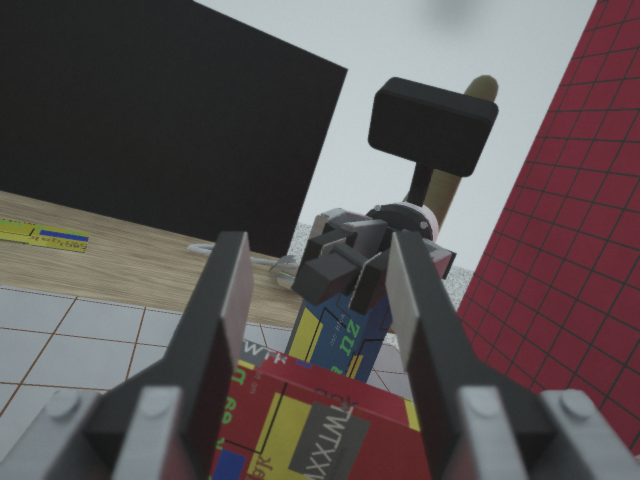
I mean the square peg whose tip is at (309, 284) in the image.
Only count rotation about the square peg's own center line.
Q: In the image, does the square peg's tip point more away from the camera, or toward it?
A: Toward
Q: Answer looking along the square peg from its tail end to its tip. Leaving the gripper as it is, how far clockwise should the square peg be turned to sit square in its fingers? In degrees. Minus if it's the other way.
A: 10
